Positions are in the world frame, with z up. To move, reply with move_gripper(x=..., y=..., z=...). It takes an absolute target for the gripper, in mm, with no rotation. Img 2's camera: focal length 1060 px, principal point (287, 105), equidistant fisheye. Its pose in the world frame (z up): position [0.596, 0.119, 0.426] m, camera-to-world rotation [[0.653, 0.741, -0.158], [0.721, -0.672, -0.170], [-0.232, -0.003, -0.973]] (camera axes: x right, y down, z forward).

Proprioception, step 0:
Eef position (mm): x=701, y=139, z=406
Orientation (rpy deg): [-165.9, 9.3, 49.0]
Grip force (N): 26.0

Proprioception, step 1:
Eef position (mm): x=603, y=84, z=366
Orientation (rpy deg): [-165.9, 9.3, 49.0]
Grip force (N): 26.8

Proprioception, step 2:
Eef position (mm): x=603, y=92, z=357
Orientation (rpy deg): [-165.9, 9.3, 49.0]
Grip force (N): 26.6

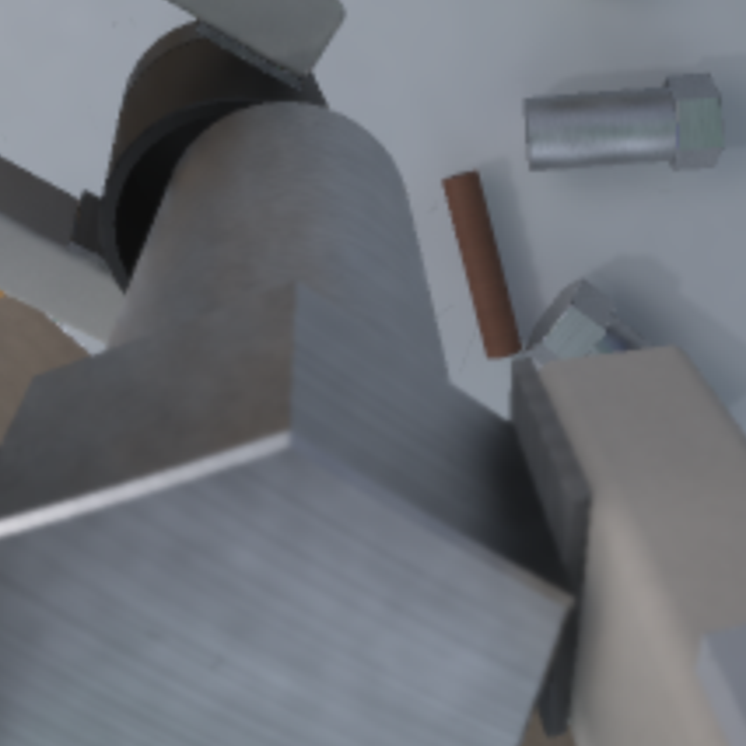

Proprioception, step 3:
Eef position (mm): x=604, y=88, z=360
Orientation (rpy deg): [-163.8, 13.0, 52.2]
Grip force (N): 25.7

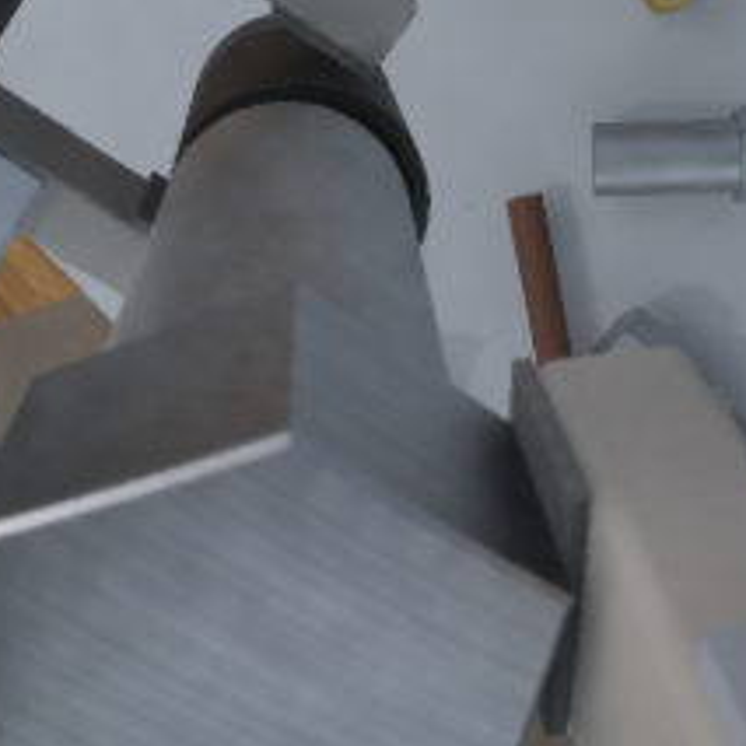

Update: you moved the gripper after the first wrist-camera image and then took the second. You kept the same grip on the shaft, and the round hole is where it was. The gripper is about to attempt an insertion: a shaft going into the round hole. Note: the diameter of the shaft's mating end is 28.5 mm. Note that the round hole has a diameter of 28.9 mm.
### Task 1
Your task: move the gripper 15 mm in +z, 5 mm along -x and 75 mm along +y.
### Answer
move_gripper(x=599, y=163, z=375)
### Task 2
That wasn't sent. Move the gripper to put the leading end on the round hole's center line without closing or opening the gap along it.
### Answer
move_gripper(x=606, y=88, z=359)
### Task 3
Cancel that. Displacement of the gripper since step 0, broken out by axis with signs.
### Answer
x=-97, y=-51, z=-46
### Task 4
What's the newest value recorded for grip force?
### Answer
25.7 N
